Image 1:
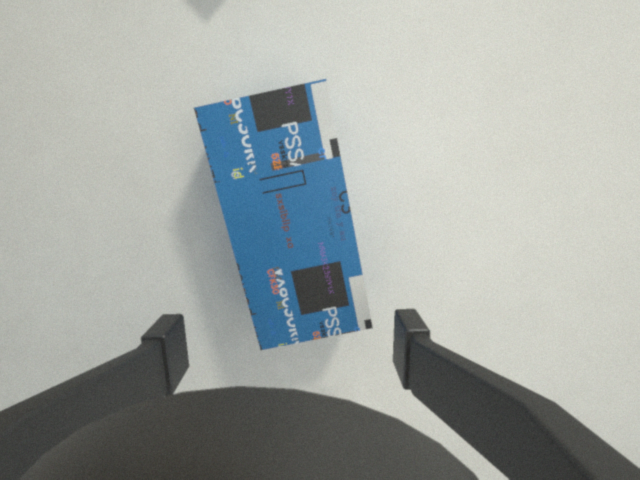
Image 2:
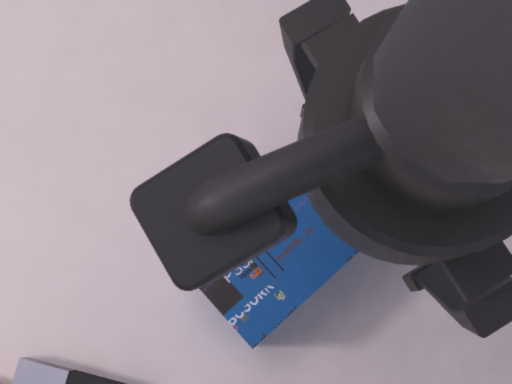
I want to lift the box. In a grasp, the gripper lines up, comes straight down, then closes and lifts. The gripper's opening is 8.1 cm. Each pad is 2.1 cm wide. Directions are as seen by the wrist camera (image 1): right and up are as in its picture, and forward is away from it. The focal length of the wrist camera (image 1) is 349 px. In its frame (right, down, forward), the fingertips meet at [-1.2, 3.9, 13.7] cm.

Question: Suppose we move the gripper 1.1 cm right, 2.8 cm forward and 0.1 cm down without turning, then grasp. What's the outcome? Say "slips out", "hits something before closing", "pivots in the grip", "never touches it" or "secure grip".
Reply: secure grip
